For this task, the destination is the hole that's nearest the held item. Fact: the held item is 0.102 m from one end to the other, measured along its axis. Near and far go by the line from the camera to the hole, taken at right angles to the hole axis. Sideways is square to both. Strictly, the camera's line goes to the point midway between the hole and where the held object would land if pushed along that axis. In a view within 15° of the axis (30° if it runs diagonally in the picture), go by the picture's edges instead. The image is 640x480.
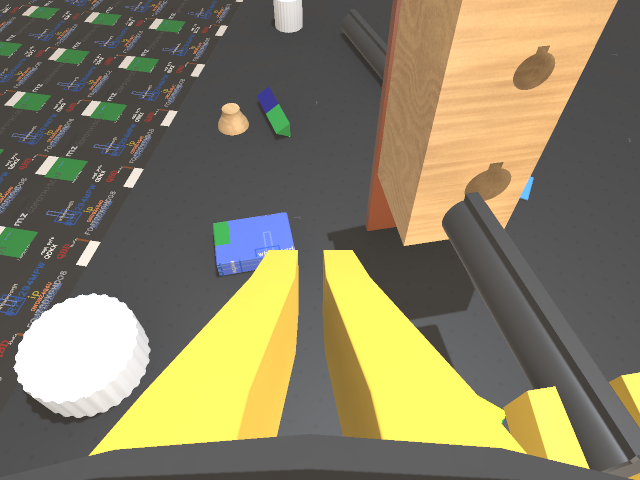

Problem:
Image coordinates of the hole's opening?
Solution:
(487,185)
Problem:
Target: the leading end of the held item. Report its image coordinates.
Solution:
(464,215)
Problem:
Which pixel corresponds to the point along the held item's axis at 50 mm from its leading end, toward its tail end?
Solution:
(525,314)
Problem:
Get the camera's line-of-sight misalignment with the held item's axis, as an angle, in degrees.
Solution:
52°
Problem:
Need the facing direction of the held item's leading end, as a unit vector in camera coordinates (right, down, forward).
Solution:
[-0.21, -0.71, 0.67]
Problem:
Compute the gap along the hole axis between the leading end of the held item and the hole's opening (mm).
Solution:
14.2 mm
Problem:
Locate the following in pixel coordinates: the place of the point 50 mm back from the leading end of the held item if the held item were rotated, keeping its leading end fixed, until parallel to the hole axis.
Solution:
(516,322)
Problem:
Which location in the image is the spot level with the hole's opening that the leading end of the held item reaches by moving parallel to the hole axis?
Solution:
(452,190)
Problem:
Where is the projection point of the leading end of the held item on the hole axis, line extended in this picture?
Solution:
(501,209)
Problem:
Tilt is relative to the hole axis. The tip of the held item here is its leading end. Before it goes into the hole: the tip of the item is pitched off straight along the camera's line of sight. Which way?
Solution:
Away from the lens
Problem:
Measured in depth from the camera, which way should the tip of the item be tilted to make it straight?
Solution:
Toward the camera
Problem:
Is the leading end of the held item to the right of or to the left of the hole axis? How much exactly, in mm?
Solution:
Left, 14.0 mm
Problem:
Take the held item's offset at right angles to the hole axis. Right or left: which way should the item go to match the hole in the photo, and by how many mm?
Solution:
Right, 14.0 mm
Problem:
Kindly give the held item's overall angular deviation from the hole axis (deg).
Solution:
6°
